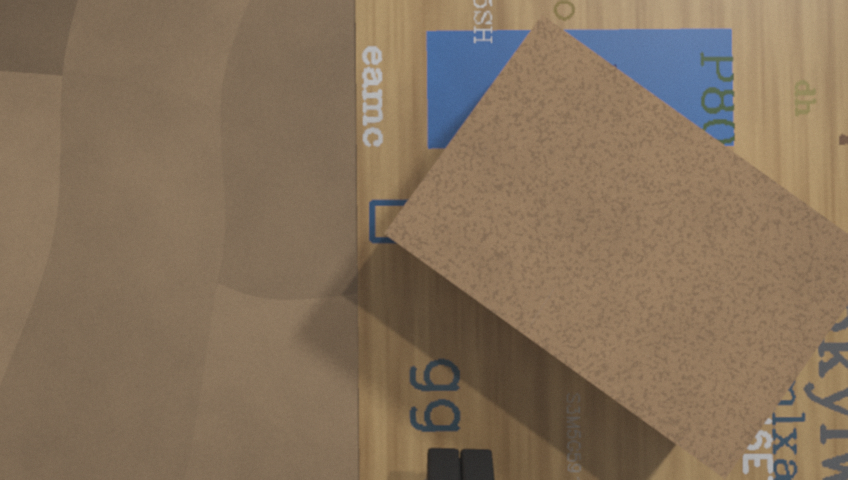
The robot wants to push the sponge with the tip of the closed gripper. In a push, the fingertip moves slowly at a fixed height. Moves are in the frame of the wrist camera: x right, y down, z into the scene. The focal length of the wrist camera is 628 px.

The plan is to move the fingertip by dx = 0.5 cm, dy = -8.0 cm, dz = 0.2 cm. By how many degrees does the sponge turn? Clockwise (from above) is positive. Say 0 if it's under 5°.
36

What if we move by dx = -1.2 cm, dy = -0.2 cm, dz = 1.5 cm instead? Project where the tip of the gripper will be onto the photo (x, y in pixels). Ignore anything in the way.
(407, 445)
